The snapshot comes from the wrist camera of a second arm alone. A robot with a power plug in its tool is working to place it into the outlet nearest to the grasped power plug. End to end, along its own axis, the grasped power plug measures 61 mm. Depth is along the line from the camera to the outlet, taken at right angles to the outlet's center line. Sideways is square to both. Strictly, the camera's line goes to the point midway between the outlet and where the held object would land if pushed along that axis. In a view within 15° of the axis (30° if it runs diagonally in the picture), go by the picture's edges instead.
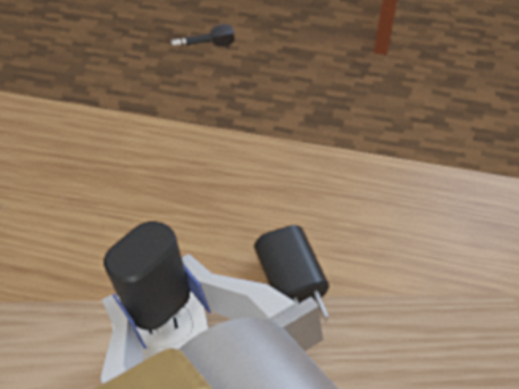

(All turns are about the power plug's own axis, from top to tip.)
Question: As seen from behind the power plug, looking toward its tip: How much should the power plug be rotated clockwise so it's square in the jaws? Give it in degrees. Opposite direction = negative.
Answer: 15.2

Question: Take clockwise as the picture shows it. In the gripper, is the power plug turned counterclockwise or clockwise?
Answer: counterclockwise

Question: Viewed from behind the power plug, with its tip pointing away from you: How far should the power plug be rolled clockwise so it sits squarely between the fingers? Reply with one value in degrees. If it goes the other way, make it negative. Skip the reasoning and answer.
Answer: 15.2

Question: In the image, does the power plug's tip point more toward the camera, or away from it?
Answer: away

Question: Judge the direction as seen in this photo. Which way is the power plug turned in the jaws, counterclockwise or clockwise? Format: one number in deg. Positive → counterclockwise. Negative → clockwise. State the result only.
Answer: 15.2
